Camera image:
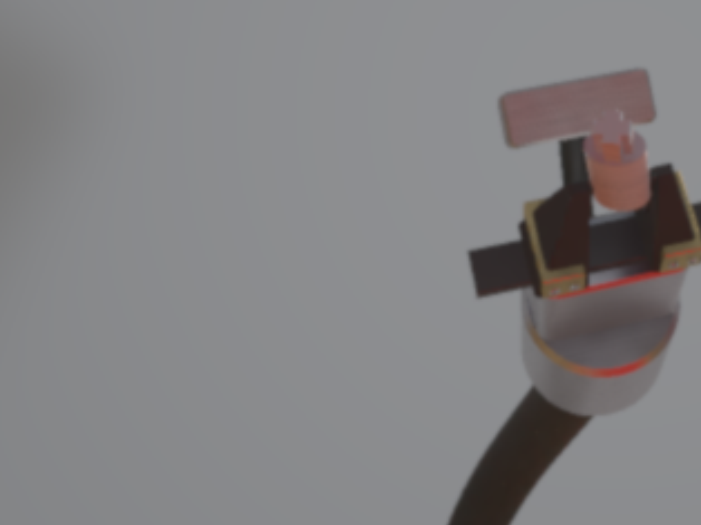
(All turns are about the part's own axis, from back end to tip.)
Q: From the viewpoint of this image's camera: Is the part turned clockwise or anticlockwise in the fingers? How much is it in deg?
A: 18.3 degrees clockwise

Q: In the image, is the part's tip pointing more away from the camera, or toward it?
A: toward

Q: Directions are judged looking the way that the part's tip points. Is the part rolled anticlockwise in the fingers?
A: yes

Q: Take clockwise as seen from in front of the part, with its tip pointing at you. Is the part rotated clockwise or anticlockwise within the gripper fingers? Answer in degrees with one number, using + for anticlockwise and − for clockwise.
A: -18.3
